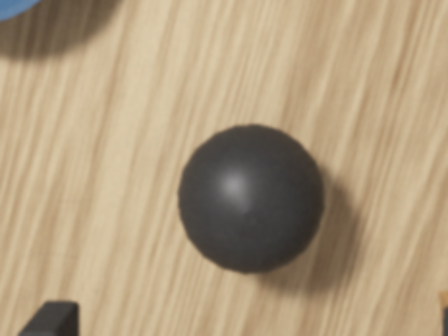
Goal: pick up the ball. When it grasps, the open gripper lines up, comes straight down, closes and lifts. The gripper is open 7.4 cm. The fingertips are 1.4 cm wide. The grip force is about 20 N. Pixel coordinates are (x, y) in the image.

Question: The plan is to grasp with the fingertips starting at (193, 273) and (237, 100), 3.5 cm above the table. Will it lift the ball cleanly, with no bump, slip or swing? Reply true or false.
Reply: true
